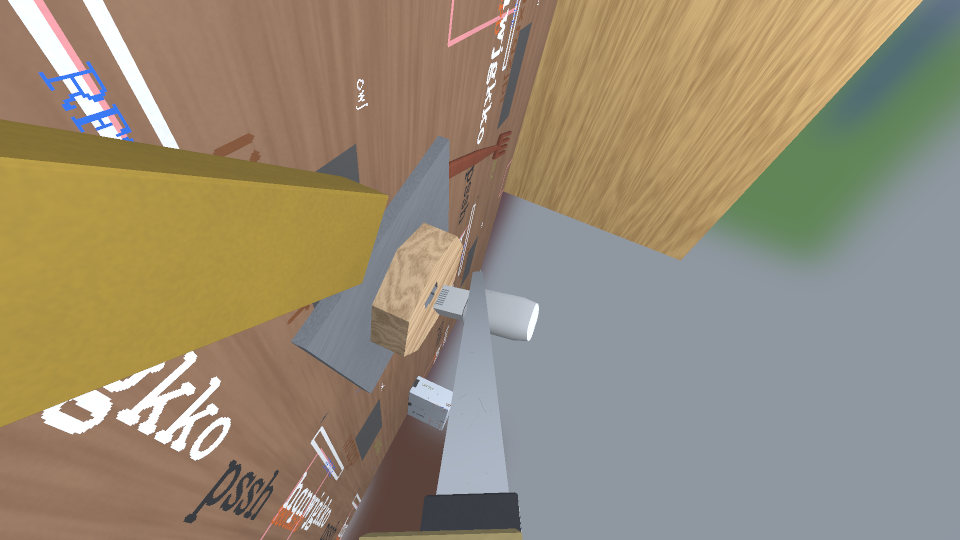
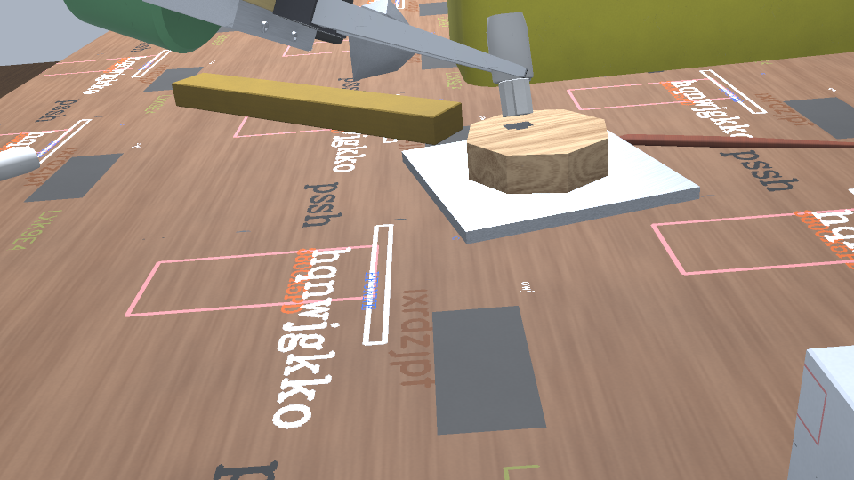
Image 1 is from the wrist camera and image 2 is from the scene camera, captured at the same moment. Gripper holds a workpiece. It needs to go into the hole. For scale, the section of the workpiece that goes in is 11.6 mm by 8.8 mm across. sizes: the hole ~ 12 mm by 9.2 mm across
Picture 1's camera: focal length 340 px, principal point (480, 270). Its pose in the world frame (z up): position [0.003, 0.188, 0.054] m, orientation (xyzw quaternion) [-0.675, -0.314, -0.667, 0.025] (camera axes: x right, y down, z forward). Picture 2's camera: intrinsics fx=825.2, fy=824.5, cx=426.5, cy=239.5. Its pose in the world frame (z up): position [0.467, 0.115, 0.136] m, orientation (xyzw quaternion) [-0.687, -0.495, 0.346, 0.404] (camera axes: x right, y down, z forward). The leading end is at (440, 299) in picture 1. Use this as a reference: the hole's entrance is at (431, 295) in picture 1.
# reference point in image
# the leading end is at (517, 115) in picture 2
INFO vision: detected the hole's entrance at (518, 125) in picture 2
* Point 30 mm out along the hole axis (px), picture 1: (493, 322)
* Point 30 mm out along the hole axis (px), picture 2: (516, 56)
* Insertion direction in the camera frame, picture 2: [0.08, 0.90, 0.43]
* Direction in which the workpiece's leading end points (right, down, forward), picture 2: [0.14, 0.99, 0.09]
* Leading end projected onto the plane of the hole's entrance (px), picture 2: (518, 125)
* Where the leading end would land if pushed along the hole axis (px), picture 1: (431, 295)

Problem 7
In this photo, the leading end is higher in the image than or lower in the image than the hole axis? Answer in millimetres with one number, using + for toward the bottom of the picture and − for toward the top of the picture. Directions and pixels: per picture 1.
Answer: 0.1

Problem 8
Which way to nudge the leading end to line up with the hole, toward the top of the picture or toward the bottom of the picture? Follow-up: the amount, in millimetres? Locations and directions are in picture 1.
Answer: 0.1 mm up

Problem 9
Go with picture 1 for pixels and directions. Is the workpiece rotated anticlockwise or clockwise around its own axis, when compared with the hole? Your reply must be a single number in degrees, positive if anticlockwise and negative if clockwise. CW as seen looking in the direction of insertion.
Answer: 2

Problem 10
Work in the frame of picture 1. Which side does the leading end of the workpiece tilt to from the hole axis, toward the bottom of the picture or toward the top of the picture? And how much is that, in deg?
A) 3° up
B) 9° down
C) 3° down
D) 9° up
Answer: B

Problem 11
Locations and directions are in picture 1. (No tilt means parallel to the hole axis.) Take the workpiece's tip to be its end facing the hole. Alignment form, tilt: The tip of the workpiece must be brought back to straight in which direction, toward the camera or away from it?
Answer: The tip must be brought back 19° toward the camera.

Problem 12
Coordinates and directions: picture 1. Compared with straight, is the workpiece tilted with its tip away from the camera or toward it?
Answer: It's tilted with its tip away from the camera.
